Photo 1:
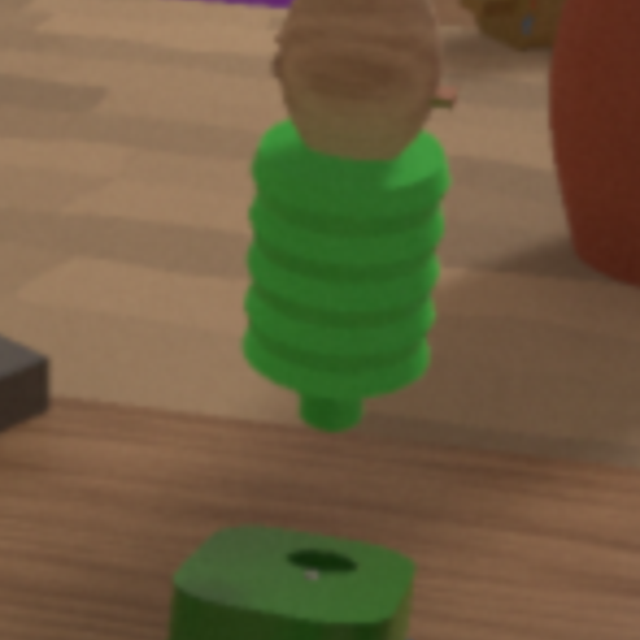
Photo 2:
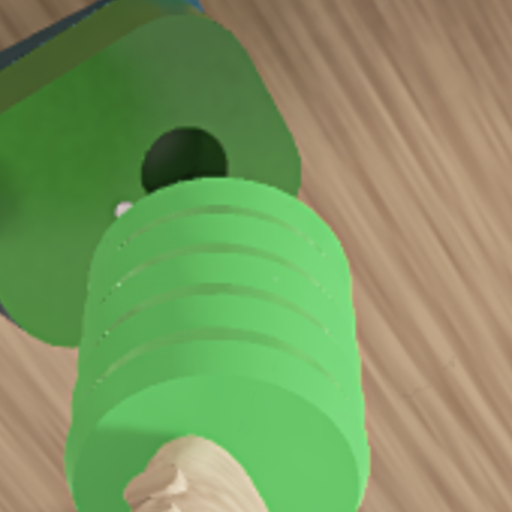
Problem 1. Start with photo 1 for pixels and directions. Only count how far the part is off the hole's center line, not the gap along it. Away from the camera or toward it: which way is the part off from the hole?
toward
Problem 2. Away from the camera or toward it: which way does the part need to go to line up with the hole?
away
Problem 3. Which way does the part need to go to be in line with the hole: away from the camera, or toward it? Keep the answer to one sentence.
It needs to go away from the camera.
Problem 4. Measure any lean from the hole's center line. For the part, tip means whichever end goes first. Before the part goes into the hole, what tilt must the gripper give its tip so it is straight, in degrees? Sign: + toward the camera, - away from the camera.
+21°
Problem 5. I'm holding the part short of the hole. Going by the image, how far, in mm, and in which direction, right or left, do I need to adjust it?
1.3 mm, right
